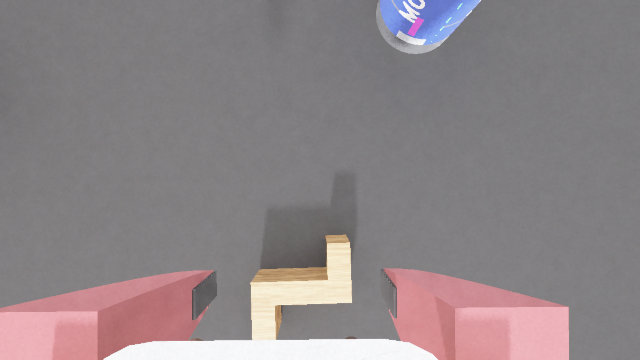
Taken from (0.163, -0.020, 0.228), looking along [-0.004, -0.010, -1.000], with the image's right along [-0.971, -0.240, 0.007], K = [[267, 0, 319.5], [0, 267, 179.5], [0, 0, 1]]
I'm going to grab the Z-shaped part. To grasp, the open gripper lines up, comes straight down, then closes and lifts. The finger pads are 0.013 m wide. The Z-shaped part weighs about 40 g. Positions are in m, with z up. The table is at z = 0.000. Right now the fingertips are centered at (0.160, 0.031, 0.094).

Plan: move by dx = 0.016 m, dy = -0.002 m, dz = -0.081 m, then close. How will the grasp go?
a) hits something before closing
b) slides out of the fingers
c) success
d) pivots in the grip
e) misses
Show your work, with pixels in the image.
Open fingertips: (236, 237) and (338, 236)
Their height above the table: 0.013 m
Way in: a finger hits the Z-shaped part at (340, 249).
Answer: a
